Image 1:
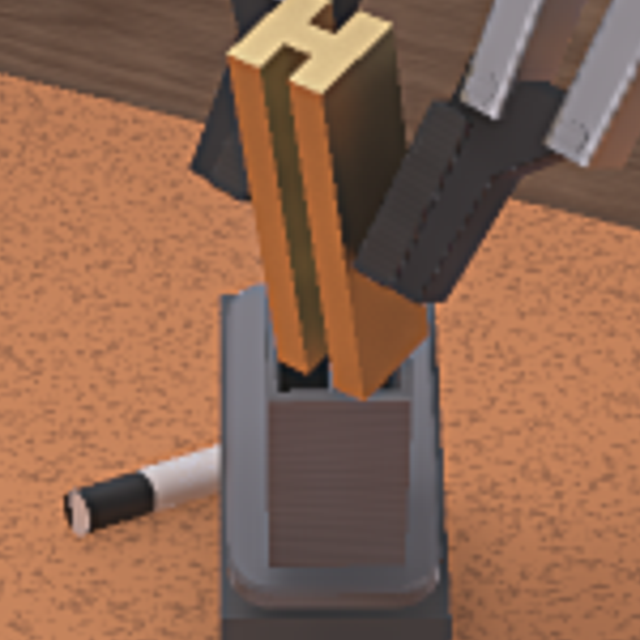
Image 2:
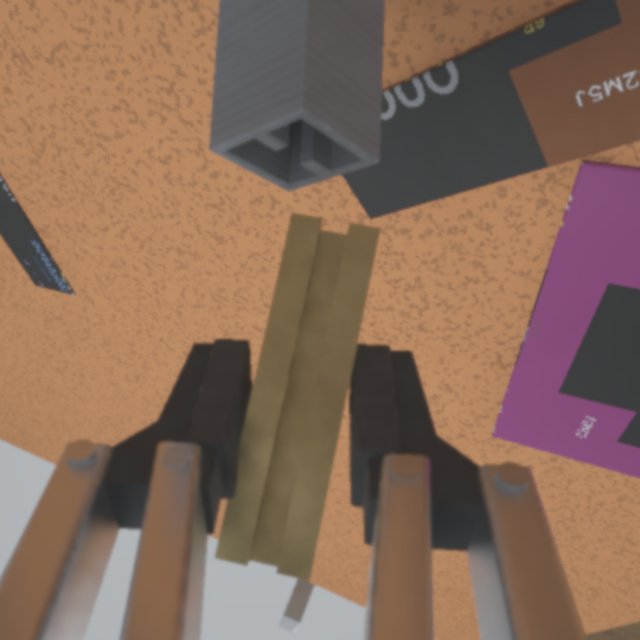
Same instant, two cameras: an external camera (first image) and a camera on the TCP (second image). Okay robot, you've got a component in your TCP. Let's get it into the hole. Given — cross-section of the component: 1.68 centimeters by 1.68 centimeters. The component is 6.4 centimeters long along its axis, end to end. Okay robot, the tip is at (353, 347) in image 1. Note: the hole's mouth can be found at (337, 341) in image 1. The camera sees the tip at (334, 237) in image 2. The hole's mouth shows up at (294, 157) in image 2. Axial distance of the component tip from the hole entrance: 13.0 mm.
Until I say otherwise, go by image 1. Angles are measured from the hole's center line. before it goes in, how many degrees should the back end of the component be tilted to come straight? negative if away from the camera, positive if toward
+7°

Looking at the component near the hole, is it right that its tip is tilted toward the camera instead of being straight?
Yes

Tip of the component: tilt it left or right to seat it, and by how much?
Left by 6°

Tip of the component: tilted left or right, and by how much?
Right by 6°

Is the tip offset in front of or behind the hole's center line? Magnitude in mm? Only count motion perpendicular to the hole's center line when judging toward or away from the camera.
10.7 mm in front

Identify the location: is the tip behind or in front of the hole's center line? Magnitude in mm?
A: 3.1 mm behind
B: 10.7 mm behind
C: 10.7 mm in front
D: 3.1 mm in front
C

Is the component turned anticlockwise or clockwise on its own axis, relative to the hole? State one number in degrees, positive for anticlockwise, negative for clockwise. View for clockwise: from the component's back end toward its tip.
-38

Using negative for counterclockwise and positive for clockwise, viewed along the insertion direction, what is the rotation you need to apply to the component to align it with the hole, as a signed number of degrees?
-38°
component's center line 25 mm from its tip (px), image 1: (337, 233)
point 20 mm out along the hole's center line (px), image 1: (338, 265)
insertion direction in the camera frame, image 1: [0.08, 0.61, 0.79]
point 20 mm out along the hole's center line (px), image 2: (289, 259)
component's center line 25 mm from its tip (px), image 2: (308, 358)
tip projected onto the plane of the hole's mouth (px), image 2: (337, 175)
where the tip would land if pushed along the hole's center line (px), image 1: (352, 396)

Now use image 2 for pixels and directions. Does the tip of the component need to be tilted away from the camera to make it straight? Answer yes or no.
no

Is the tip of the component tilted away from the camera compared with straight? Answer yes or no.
yes
